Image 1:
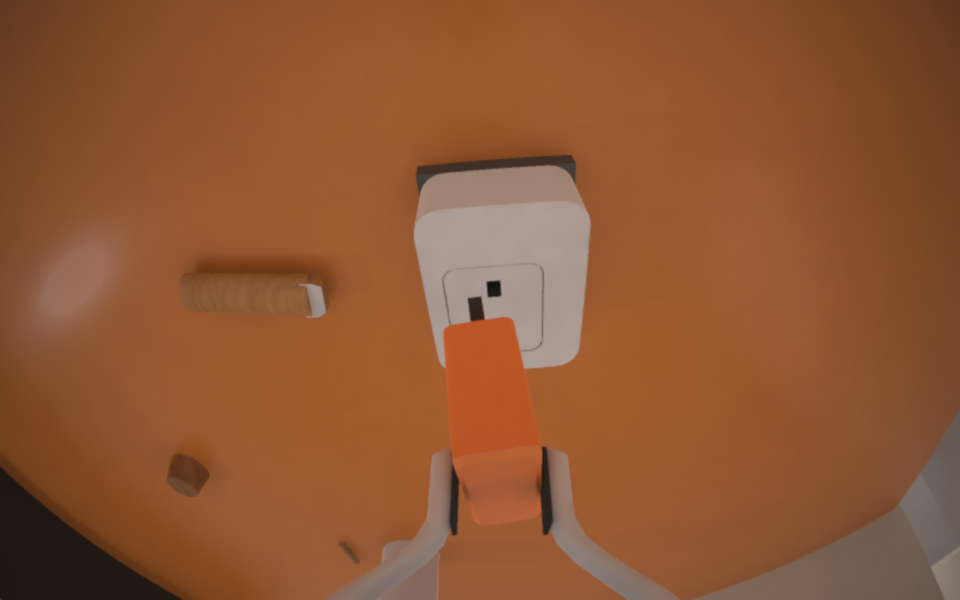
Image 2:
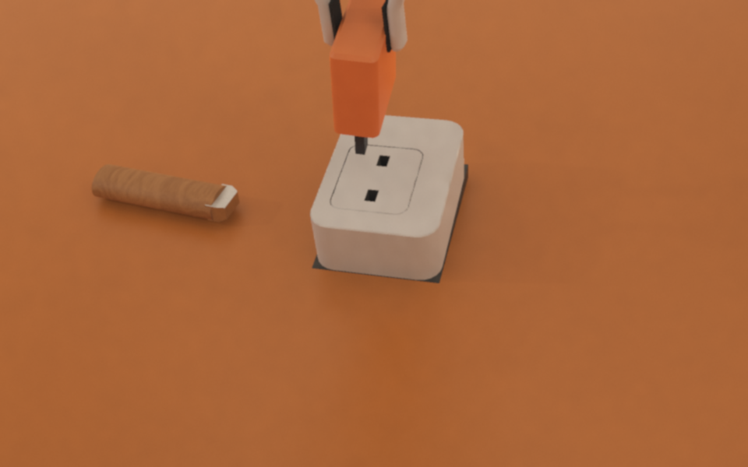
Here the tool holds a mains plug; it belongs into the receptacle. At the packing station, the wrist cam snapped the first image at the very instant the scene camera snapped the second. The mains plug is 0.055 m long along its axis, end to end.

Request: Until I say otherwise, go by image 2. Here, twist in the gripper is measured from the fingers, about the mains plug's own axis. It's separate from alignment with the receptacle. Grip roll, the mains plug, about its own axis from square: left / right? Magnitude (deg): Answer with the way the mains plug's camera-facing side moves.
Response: right, 6 deg

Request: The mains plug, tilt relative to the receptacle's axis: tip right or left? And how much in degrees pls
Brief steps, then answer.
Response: Tip at (366, 132)
50 mm back along its center line: (363, 34)
If it were straight, that would be at (355, 31)
The difference has a component of 8.2 px right
At about 2.62 px/mm, that's 8.2 / 2.62 = 3.1 mm
Its tail end leans asin(3.1 / 50) = 4° that way, so its tip points left
Answer: left, 4 deg

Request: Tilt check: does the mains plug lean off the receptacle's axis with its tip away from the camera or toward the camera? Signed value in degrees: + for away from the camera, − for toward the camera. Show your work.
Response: If it were straight, the mains plug would be seen about 51° from end-on
It's seen about 48° from end-on
Its tail end leans 51 - 48 = 3° toward the camera, so its tip points away from the camera
Answer: 3

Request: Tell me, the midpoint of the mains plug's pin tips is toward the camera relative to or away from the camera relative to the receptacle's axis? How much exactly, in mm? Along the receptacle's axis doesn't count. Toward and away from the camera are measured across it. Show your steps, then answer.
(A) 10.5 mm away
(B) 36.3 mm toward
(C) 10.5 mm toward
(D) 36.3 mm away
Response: Image 2: tip at (366, 132), receptacle at (377, 177)
Image 1: tip at (479, 329), receptacle at (495, 313)
Let g be the gap along the axis, d the offset away from image 2's camera, and s the offset to the right in image 2
s ≈ -2.4 mm
In image 2 it looks 19.5 mm out along the axis: 0.74 g + 0.67 d = 19.5
In image 1 it looks 4.6 mm out along the axis: 0.68 g - 0.7 d - 0.22 s = 4.6
Solving: g = 16.8 mm, d = 10.5 mm
Answer: A

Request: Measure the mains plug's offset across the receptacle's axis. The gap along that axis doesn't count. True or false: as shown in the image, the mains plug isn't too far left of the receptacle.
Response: False

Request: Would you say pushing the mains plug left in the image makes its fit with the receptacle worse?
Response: Yes

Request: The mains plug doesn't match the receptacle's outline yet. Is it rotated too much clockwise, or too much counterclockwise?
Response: It's rotated too much counterclockwise.

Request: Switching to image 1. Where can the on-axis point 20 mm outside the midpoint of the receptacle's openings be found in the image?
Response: (499, 355)

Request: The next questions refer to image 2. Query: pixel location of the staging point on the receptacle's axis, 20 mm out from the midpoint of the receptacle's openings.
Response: (373, 141)

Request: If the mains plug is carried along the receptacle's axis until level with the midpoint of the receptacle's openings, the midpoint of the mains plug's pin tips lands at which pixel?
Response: (370, 162)

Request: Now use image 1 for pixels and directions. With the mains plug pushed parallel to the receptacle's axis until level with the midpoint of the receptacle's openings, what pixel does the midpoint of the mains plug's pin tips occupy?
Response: (478, 294)

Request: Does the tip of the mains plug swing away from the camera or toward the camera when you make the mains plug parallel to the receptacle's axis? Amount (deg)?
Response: away, 2 deg

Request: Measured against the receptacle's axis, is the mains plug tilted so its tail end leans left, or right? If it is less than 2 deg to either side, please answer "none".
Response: right

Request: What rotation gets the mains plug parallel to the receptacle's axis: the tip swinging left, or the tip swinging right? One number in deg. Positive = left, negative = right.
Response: -4
